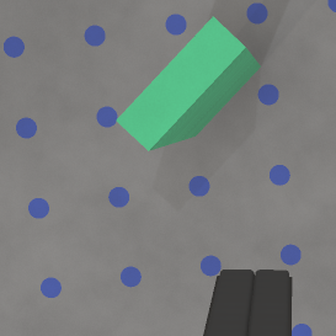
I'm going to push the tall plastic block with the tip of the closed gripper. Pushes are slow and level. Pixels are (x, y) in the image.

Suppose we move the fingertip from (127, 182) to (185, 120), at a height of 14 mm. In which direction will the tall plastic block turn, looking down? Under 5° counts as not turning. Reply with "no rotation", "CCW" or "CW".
no rotation
